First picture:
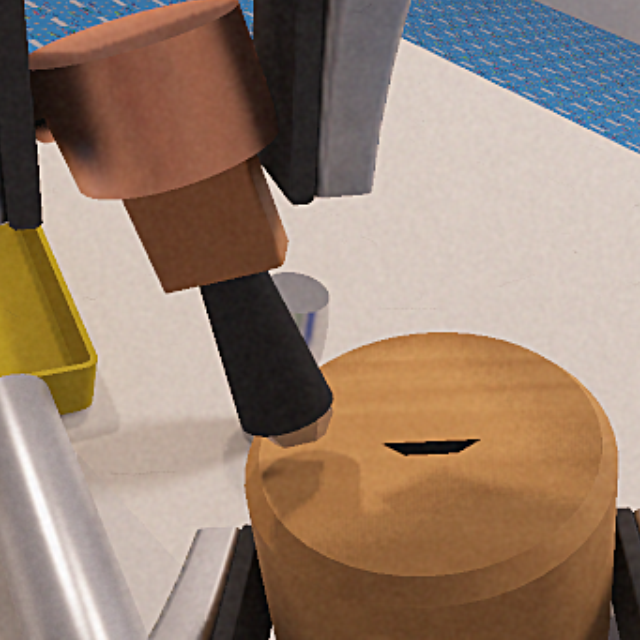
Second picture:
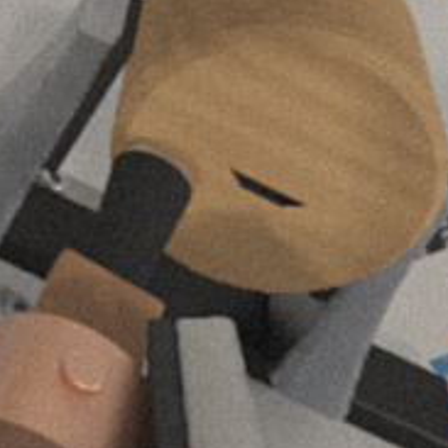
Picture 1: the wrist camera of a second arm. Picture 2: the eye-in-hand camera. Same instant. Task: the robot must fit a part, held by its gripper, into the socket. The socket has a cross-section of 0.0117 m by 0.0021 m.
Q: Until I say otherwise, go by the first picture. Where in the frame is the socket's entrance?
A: (431, 447)
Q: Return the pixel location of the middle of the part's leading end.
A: (300, 442)
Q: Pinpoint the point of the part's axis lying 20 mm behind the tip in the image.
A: (241, 299)
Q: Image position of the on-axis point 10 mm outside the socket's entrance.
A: (425, 376)
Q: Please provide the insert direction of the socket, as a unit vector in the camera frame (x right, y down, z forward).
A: [0.05, 0.91, 0.41]
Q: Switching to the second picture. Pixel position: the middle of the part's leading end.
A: (162, 155)
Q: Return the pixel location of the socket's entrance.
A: (265, 192)
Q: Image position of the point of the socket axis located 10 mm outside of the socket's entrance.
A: (266, 248)
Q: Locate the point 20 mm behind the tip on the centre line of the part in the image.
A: (116, 264)
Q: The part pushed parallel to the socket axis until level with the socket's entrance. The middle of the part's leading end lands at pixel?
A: (163, 145)
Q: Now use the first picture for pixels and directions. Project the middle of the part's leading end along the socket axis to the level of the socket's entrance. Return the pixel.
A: (302, 456)
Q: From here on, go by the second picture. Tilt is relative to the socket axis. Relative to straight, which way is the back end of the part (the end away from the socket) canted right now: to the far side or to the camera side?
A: Camera side
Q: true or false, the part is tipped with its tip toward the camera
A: false
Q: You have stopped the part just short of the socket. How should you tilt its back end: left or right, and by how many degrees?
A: Right, 10°
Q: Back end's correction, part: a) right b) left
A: a
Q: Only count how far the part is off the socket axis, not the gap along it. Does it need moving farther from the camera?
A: Yes.
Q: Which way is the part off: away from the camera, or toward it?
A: toward
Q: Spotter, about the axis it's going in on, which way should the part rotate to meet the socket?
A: Clockwise
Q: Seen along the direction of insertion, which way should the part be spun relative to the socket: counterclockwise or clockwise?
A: It should be spun clockwise.
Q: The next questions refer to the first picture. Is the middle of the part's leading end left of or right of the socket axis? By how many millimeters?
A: 14.5 mm left
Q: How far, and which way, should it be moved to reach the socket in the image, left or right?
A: 14.5 mm right
